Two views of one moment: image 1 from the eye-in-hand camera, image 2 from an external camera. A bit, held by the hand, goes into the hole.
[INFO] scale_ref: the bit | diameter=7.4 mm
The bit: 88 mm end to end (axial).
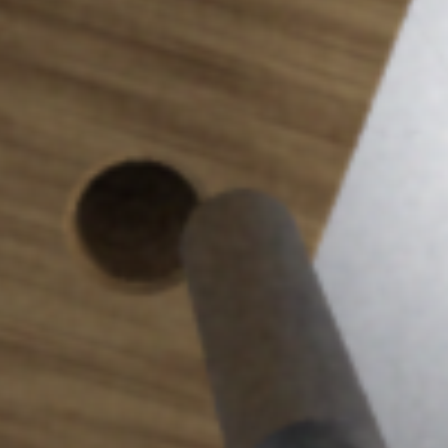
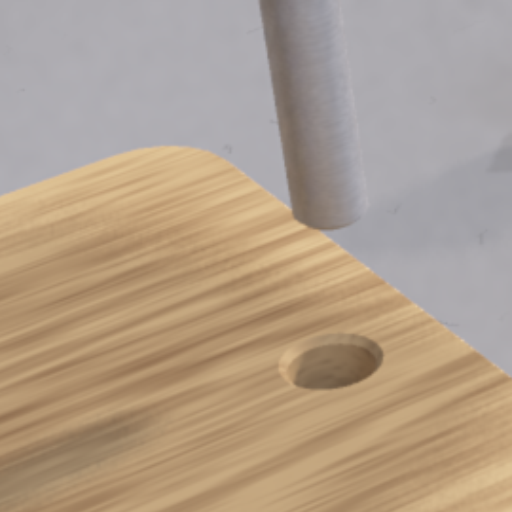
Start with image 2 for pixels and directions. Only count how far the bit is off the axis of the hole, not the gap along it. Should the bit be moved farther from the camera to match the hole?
No
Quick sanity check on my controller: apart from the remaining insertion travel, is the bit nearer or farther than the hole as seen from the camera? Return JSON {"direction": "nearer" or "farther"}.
{"direction": "farther"}
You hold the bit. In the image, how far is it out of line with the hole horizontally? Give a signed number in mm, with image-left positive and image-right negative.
-2 mm
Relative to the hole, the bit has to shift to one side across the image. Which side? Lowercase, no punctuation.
left
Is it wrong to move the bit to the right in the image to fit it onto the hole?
Yes
